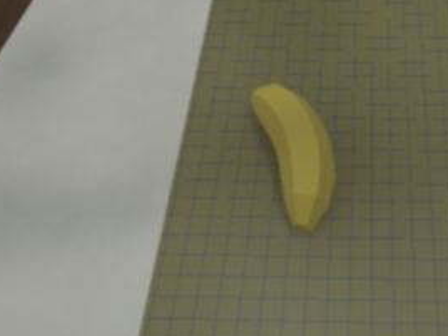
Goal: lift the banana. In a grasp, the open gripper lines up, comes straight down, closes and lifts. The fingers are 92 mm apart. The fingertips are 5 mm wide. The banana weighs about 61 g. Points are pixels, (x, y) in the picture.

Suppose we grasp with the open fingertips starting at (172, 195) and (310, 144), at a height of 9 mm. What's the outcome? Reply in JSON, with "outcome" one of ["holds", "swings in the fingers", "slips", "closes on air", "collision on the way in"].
{"outcome": "collision on the way in"}
